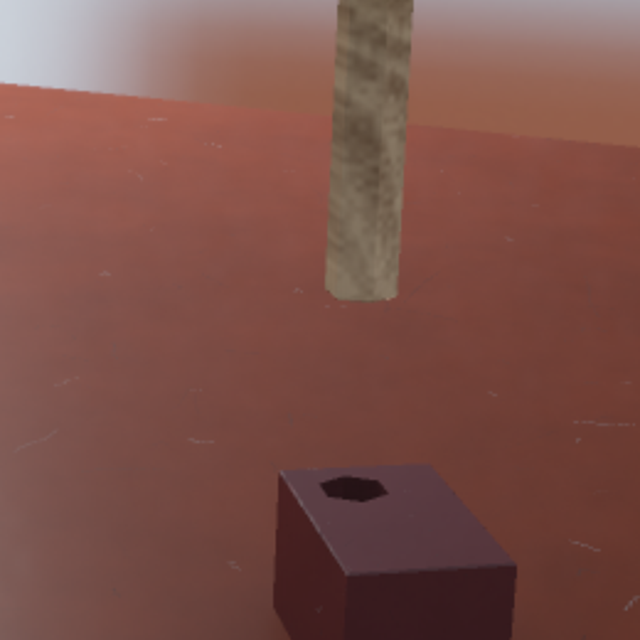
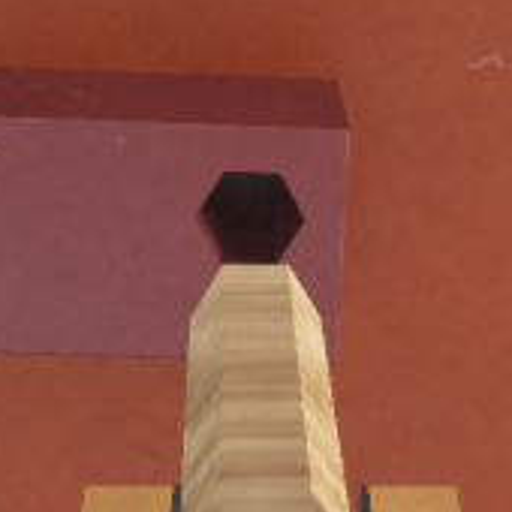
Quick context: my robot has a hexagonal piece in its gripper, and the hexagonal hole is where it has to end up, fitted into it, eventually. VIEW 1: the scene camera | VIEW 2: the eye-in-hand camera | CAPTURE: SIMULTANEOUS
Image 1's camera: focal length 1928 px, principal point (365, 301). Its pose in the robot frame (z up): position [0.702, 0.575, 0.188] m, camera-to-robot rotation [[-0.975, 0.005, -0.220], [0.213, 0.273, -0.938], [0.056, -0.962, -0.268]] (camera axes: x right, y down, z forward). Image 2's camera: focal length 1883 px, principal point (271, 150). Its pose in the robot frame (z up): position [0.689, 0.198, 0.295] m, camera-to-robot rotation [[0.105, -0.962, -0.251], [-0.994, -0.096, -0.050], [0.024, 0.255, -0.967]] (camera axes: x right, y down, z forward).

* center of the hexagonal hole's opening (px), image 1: (353, 488)
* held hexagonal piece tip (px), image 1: (360, 293)
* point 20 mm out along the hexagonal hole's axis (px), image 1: (358, 403)
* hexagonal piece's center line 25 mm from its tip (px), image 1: (366, 179)
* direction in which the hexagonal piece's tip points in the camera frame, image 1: [-0.05, 0.96, 0.27]
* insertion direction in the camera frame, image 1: [-0.06, 0.96, 0.27]
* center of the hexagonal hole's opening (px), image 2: (250, 218)
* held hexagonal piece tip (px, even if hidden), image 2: (255, 317)
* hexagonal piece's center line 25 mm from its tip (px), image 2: (259, 394)
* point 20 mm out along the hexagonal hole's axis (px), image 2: (252, 261)
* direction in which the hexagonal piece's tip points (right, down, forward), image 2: [-0.02, -0.25, 0.97]
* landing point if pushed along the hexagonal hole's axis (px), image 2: (250, 212)
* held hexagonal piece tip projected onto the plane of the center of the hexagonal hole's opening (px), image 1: (349, 489)
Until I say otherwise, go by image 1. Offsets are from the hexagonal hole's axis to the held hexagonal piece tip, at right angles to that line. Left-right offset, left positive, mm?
0.9 mm
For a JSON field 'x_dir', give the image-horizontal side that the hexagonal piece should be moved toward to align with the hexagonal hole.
right
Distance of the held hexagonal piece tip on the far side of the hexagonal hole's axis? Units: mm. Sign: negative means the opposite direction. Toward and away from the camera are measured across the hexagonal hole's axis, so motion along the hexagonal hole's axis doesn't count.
-0.3
